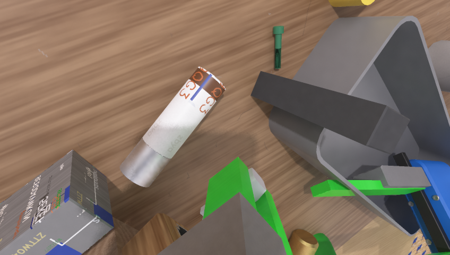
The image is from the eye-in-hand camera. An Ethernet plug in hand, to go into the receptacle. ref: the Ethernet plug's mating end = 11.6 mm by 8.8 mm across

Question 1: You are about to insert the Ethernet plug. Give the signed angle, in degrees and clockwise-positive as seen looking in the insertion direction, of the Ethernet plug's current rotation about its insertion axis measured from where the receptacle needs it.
+25°

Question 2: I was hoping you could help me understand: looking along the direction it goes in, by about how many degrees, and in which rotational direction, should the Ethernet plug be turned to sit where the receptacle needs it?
25° counterclockwise

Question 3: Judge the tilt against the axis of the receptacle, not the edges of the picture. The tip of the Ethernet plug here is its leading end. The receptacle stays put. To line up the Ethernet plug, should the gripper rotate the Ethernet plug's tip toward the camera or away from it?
Rotate the tip 14° toward the camera.

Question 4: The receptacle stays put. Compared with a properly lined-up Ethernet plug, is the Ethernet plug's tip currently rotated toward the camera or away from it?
The tip is rotated 14° away from the camera.

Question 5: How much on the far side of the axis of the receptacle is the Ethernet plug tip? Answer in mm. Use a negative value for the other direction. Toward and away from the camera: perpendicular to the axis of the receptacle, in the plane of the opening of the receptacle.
-4

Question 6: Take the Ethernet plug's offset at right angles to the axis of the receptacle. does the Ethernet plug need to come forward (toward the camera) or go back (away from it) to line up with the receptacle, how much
back, 4 mm
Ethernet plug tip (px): [207, 217]
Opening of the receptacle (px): [186, 236]
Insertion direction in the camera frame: [-0.71, 0.70, -0.11]
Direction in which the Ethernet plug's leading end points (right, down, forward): [-0.76, 0.63, 0.15]
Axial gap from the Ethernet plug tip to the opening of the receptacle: 15 mm
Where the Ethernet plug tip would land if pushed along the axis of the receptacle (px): [186, 239]
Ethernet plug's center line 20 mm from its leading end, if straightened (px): [234, 189]
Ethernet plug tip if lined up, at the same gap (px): [206, 214]
